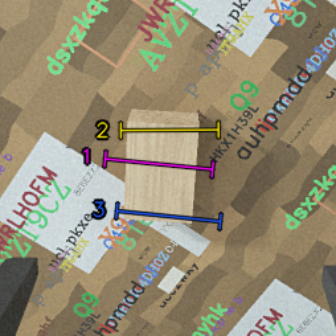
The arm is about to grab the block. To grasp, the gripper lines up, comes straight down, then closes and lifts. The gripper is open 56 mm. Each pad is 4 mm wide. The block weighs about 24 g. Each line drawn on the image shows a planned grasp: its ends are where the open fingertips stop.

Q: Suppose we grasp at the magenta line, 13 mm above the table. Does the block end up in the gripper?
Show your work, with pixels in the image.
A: Open fingertips: [105, 158] and [212, 169]
Way in: clear.
The fingers overlap it by 9 mm from their tips.
Width at the pads: 34 mm
Once gripped, the pads press on it head-on.
Weight: about 24 g
Center of mass: [161, 165], 2 mm horizontally from the middle of where it's gripped
The pads can hold that.
Answer: Yes.
